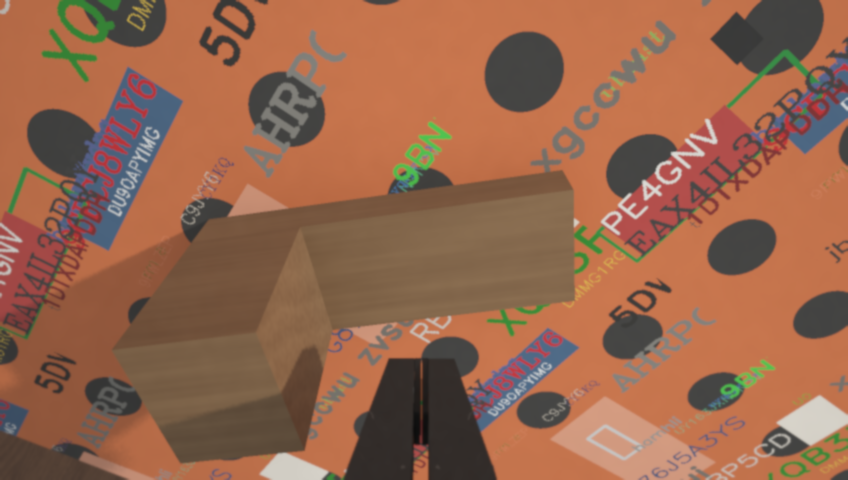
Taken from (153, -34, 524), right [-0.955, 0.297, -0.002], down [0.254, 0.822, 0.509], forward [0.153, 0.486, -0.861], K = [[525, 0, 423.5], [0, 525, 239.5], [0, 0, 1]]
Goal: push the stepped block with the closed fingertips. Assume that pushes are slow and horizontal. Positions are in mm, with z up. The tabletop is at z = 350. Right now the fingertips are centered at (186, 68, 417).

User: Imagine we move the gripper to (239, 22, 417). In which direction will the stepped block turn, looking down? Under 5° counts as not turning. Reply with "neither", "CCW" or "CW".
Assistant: CCW

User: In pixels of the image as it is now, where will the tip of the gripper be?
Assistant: (166, 292)

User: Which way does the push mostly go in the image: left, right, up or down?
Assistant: left

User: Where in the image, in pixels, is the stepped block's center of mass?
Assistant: (323, 295)

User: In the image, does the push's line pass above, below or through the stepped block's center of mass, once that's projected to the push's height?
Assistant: Above it
